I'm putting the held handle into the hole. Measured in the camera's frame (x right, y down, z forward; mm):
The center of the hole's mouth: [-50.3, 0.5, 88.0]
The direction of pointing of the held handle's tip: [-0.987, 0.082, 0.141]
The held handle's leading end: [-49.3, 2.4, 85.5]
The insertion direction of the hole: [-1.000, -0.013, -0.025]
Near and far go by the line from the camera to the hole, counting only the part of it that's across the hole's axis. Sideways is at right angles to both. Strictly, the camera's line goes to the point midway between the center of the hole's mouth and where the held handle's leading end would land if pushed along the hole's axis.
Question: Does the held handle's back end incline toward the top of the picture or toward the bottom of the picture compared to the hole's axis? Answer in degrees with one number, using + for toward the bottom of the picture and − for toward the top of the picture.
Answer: -5
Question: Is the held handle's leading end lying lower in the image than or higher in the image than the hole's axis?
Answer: lower
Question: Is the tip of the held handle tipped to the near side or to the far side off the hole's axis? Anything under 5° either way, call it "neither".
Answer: far side
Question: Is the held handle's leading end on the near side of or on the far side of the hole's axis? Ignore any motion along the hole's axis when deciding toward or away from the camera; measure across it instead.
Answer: near side
